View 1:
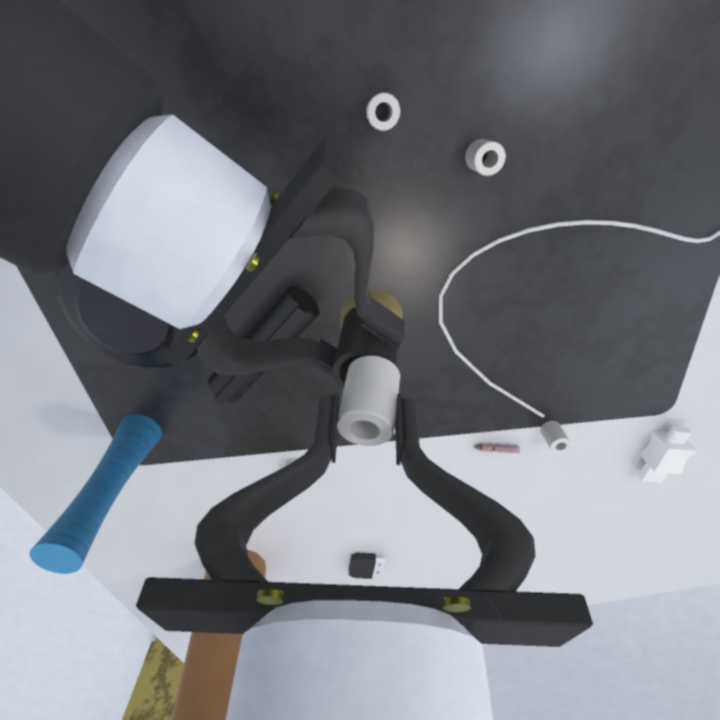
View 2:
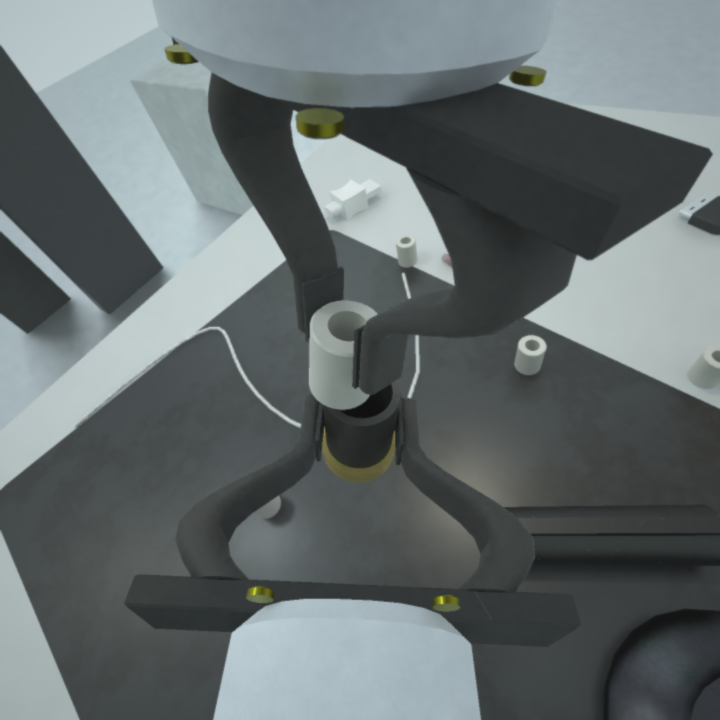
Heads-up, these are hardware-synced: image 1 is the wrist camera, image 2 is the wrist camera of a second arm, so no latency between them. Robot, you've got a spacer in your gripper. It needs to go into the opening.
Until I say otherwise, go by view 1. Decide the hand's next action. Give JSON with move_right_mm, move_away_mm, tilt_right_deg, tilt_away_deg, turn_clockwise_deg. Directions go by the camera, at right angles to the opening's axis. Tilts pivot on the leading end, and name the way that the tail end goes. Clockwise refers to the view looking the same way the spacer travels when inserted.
{"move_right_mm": -3.3, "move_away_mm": 4.7, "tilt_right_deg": 2, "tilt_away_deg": -4, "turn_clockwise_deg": 0}
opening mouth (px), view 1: (364, 374)
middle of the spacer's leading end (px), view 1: (373, 374)
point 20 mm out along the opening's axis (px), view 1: (358, 417)
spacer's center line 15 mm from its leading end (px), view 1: (368, 409)
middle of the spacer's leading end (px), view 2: (341, 381)
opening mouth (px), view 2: (361, 390)
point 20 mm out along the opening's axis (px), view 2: (363, 345)
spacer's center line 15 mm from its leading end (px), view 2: (345, 347)
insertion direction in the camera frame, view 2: [-0.03, 0.61, 0.79]
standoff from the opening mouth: 4 mm
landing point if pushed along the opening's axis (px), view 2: (341, 390)
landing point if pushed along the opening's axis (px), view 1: (374, 365)
